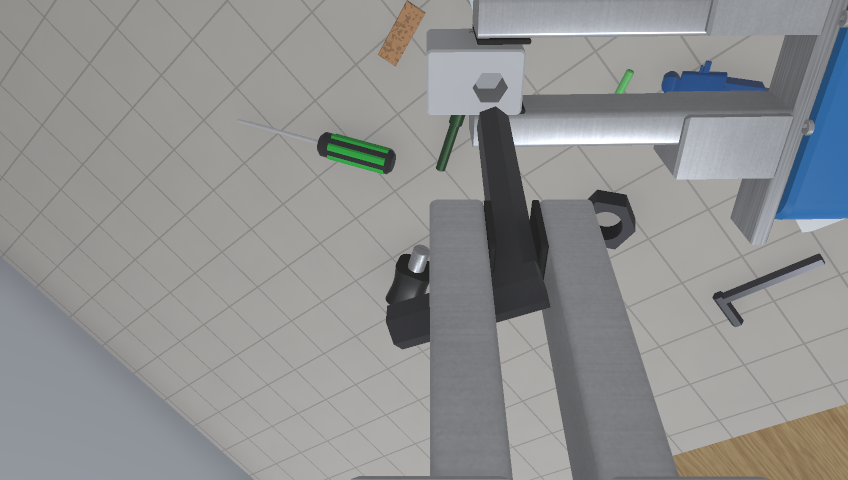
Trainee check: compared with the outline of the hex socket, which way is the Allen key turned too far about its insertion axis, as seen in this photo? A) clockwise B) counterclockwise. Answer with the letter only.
B
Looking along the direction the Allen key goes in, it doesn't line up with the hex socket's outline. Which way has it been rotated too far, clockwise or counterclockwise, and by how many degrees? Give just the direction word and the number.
counterclockwise 22
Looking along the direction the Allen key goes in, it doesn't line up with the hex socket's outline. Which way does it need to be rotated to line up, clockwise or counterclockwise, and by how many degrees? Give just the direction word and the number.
clockwise 22
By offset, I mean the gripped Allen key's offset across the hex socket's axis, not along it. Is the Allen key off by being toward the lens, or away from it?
Away from the lens, 7.5 mm.
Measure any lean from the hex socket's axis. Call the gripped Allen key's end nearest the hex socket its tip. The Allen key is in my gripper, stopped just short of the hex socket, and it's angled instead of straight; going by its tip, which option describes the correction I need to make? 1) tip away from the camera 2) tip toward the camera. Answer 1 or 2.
1
